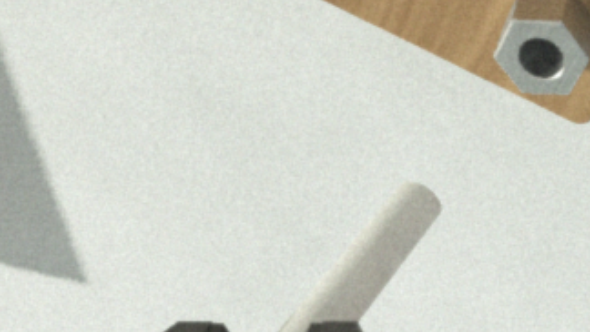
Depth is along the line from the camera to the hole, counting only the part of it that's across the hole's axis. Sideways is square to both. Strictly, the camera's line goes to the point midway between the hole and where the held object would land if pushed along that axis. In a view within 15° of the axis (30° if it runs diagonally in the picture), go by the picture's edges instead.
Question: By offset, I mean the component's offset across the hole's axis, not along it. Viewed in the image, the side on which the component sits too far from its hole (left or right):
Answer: Left
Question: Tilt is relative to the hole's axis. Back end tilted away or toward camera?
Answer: away
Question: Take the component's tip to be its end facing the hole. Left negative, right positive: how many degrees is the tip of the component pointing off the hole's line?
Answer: 14°
